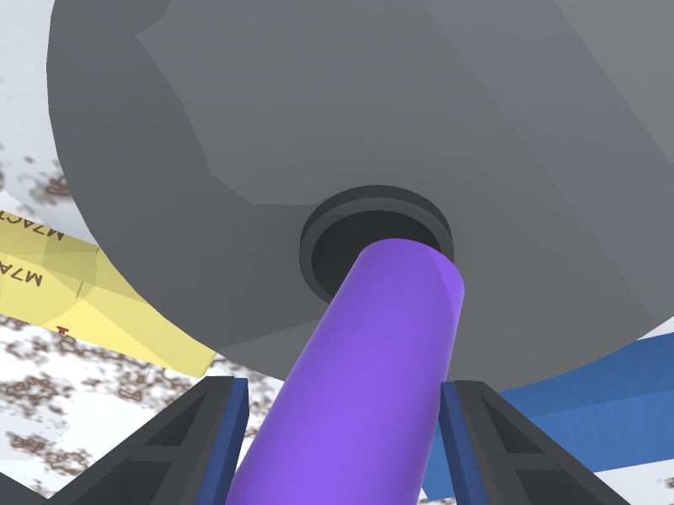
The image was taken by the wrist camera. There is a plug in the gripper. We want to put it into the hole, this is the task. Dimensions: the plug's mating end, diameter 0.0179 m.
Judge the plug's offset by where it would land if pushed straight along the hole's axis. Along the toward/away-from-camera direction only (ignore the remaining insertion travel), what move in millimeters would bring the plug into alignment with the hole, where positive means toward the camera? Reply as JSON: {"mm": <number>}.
{"mm": 0.7}

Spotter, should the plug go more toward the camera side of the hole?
Yes

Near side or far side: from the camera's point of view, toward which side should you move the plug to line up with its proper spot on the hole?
Near side

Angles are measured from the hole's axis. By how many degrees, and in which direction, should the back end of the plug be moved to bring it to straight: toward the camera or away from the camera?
2°, toward the camera

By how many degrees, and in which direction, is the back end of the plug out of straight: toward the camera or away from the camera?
2°, away from the camera

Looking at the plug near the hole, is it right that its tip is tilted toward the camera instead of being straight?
Yes

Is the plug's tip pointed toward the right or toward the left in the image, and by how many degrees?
Toward the right, 19°

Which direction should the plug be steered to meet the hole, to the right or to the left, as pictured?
It should be steered to the left.
